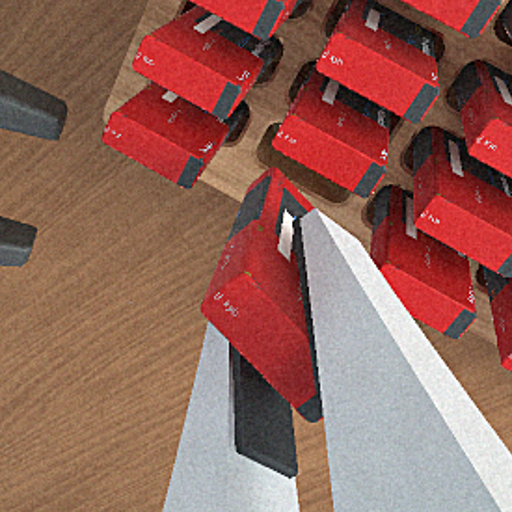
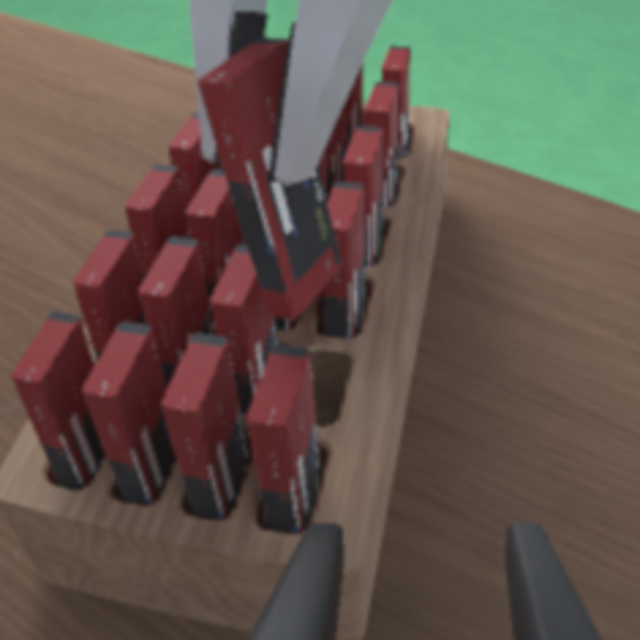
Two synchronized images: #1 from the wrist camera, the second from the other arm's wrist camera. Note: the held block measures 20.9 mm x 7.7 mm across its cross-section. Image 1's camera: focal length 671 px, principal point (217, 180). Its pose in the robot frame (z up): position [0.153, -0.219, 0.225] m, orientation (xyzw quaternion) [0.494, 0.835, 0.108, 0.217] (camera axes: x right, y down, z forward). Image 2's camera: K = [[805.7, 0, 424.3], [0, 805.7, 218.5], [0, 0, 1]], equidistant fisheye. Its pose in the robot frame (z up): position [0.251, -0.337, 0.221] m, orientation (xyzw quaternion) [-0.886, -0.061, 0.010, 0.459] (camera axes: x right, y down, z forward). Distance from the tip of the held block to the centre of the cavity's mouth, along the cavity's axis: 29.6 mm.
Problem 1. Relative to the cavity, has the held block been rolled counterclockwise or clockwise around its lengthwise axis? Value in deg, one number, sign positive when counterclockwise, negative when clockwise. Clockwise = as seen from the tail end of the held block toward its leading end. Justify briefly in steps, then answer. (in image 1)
Across its leading end, its midline runs from (259, 176) to (330, 252)
Matched to the cavity, that would run from (248, 189) to (341, 239)
So it's rolled about 19° clockwise
Answer: -19
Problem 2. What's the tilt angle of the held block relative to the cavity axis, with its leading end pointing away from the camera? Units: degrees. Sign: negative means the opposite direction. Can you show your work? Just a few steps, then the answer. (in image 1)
If it were straight, the held block would be seen about 28° from end-on
It's seen about 18° from end-on
Its tail end leans 28 - 18 = 10° toward the camera, so its leading end points away from the camera
Answer: 10
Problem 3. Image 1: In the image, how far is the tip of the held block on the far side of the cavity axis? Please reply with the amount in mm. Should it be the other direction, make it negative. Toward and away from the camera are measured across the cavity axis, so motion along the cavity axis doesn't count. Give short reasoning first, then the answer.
Image 1: leading end at (295, 214), cavity at (307, 164)
Image 2: leading end at (306, 288), cavity at (321, 384)
Let g be the gap along the axis, d the offset away from image 1's camera, and s the offset to the right in image 1
s ≈ 1.1 mm
In image 1 it looks 10.1 mm out along the axis: 0.4 g + 0.92 d - 0.01 s = 10.1
In image 2 it looks 21.1 mm out along the axis: 0.68 g - 0.06 d + 0.73 s = 21.1
Solving: g = 29.7 mm, d = -1.9 mm
Answer: -1.9
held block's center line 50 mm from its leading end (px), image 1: (279, 333)
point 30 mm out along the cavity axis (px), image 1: (286, 221)
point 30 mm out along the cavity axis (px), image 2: (314, 290)
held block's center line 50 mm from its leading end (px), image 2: (249, 79)
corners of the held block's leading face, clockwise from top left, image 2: (316, 258), (344, 263), (295, 321), (266, 314)
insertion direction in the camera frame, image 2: [-0.04, 0.81, 0.58]
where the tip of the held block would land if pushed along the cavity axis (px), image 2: (313, 381)
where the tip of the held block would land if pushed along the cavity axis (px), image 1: (314, 159)
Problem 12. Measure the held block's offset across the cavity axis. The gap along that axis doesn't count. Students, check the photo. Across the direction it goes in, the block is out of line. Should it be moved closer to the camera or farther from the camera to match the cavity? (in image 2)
Closer
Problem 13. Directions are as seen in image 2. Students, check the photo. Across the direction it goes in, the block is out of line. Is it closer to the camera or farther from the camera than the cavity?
Farther
